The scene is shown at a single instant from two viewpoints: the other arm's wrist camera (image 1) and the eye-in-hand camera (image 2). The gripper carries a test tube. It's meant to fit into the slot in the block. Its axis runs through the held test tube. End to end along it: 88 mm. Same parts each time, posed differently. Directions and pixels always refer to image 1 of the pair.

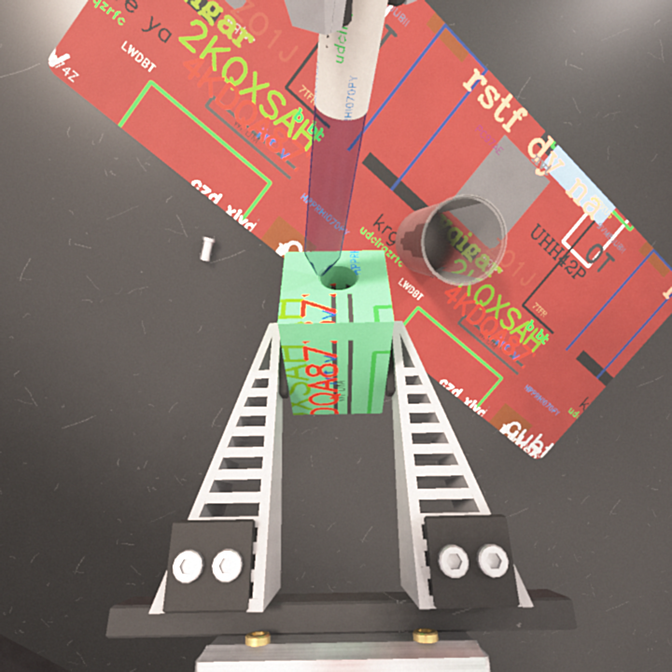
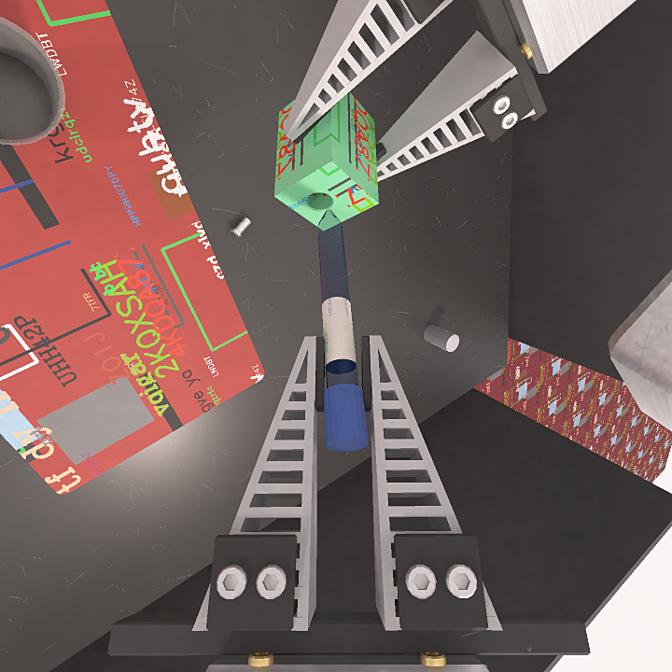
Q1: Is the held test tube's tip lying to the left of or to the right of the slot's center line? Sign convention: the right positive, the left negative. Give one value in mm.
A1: -4.7
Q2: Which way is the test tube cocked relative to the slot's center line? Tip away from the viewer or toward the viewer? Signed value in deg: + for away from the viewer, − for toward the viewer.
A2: 10
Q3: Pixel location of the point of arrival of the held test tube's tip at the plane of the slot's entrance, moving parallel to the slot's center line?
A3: (320, 277)
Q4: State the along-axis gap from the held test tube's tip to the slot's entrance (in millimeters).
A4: 1.6 mm

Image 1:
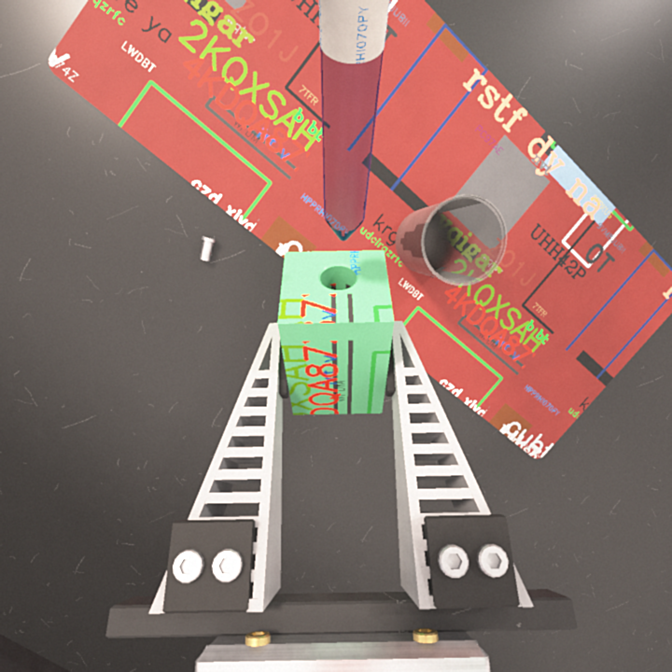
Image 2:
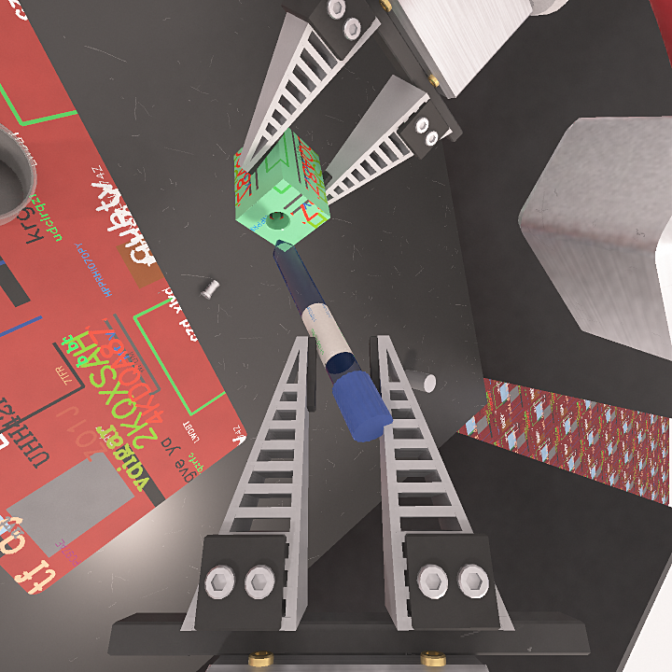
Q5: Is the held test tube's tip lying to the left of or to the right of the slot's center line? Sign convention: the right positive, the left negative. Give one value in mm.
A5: 1.3
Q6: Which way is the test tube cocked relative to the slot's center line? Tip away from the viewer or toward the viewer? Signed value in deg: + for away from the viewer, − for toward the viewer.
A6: 17
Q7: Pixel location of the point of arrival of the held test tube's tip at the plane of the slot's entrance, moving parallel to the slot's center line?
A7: (343, 278)
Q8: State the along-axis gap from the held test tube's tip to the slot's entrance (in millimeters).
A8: 12.5 mm
